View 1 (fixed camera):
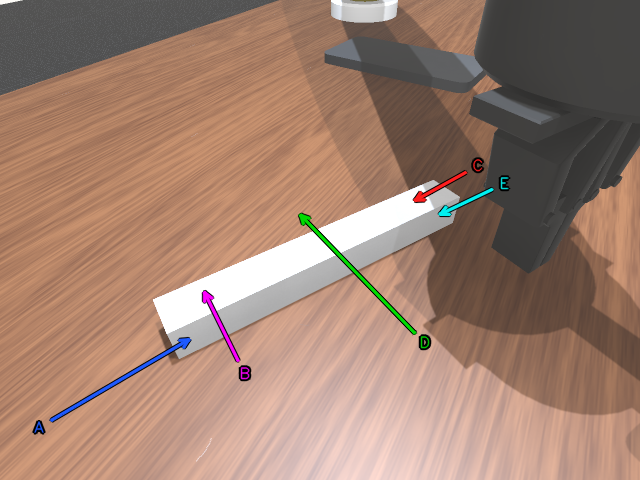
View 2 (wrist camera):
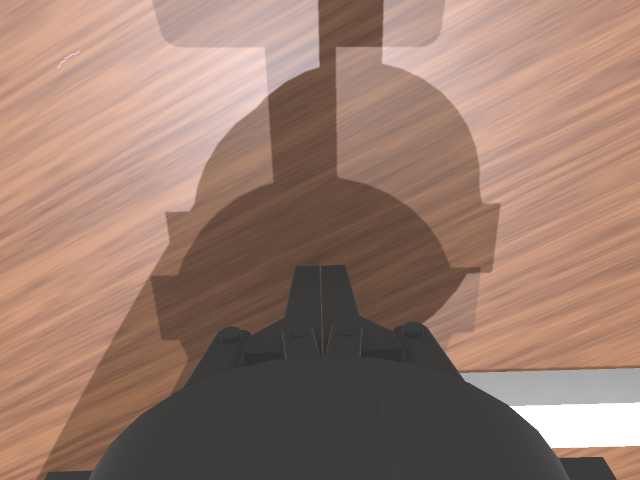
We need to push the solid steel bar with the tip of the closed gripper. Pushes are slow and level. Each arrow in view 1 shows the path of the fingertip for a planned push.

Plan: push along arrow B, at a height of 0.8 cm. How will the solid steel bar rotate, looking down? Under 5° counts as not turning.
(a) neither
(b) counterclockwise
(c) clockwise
c
